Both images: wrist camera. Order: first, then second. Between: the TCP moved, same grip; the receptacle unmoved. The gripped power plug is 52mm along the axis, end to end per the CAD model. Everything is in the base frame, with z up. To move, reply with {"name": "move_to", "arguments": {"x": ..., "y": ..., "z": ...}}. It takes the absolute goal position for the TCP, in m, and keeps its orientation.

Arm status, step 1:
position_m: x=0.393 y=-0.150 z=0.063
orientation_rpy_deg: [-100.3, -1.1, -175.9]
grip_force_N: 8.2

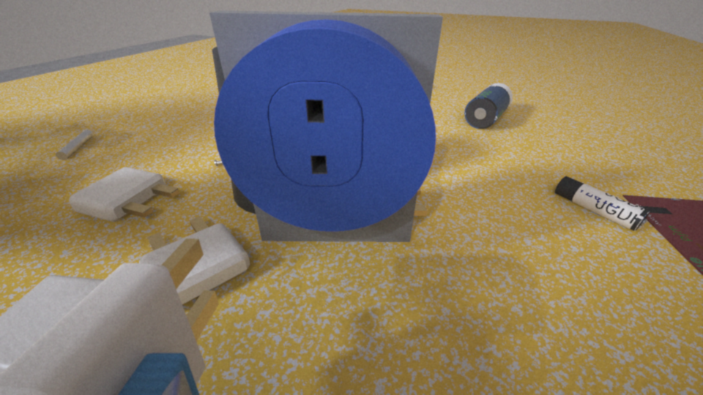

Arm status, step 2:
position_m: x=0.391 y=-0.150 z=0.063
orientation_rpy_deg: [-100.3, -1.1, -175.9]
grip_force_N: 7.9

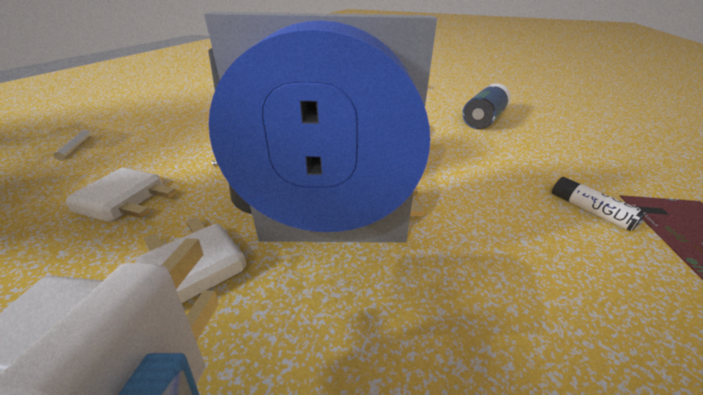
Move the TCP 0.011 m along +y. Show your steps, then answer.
Now at x=0.391 y=-0.150 z=0.063
Move by x=0.000 y=0.011 z=0.000
x: 0.391 + 0.000 = 0.391
y: -0.150 + 0.011 = -0.139
z: 0.063 + 0.000 = 0.063
=> {"name": "move_to", "arguments": {"x": 0.391, "y": -0.139, "z": 0.063}}
